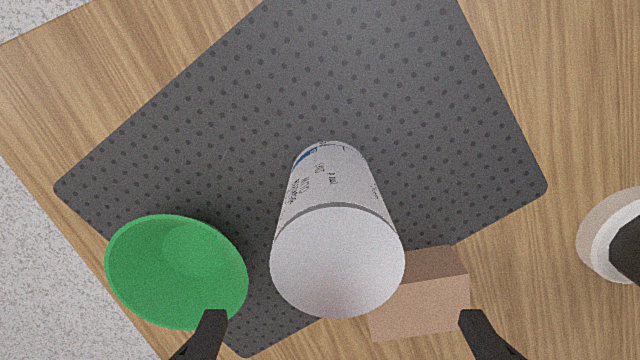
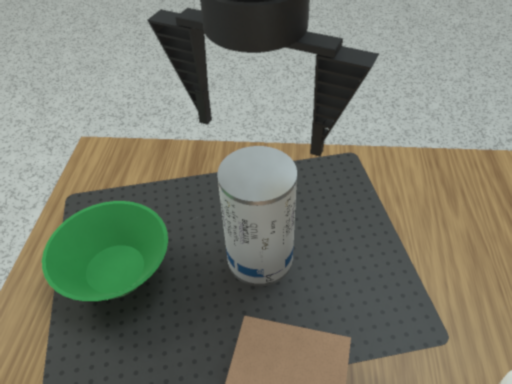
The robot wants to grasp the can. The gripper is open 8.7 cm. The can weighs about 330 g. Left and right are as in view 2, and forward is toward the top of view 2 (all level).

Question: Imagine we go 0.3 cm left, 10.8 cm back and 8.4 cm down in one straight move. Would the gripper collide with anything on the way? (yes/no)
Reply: no
